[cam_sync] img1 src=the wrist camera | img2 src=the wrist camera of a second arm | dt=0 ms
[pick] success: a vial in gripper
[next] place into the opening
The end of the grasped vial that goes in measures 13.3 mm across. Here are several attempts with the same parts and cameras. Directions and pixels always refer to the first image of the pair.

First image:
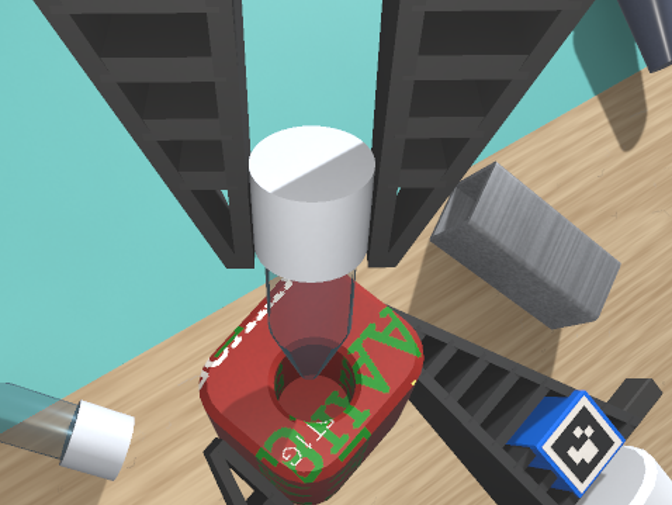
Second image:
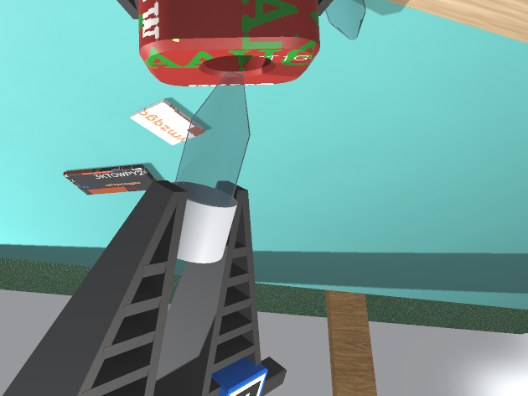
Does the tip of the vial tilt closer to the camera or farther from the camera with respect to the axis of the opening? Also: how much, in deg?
closer, 22 degrees
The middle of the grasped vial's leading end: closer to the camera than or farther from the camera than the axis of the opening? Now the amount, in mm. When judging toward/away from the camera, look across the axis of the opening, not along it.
farther, 1.3 mm
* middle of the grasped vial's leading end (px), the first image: [309, 372]
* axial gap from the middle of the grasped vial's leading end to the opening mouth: 0.8 mm

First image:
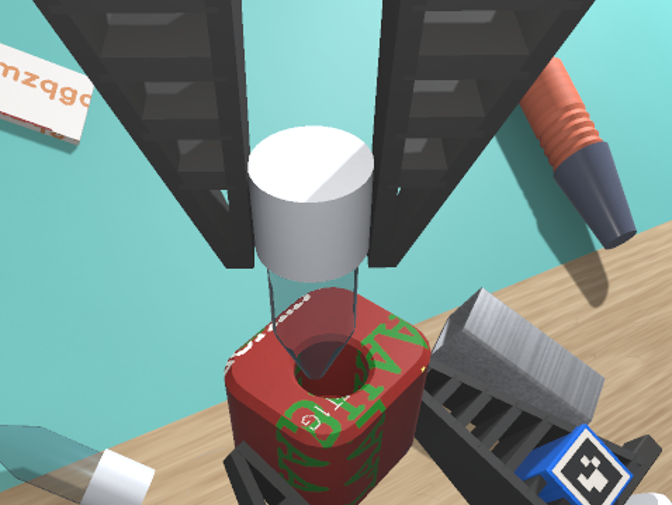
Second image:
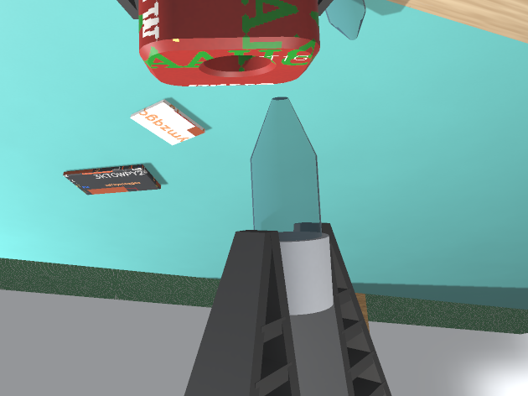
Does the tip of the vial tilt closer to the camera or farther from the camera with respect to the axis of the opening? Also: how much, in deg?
0 degrees
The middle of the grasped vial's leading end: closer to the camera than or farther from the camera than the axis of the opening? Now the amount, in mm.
closer, 8.3 mm
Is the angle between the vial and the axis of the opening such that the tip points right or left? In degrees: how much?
right, 1 degree
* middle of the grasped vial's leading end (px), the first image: [314, 372]
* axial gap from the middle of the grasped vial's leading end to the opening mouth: 7.5 mm

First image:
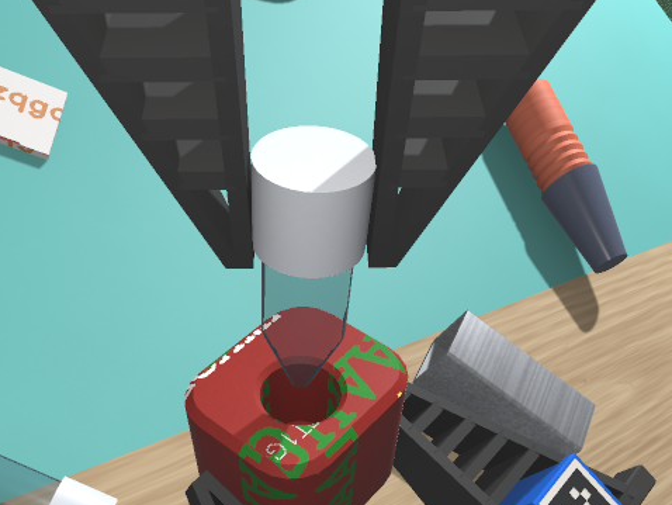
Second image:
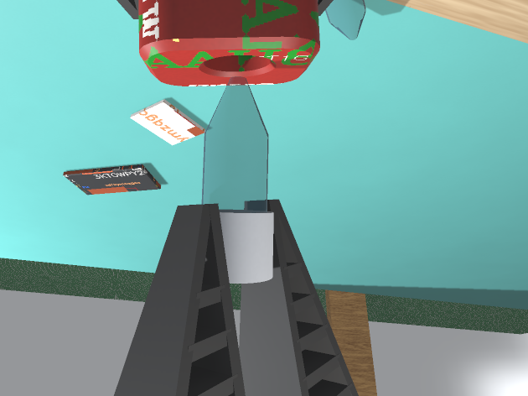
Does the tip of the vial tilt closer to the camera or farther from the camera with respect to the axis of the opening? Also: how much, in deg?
closer, 2 degrees
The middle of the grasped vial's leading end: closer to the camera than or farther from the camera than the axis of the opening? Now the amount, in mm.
closer, 0.1 mm
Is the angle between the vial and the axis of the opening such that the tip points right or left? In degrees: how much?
left, 3 degrees
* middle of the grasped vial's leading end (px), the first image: [300, 380]
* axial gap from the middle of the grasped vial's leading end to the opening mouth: 2.4 mm

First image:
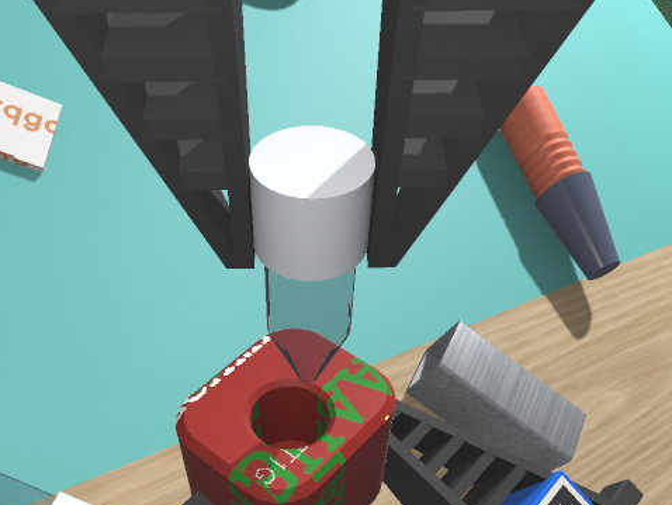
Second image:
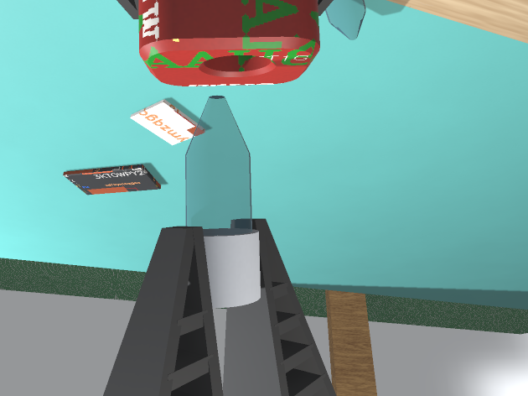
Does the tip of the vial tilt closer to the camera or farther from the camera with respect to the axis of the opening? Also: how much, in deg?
0 degrees
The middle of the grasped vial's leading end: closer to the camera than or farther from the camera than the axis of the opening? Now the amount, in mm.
farther, 3.2 mm
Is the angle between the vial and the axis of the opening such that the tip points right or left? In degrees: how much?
0 degrees
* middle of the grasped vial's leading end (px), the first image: [308, 375]
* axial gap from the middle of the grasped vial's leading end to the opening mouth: 6.4 mm
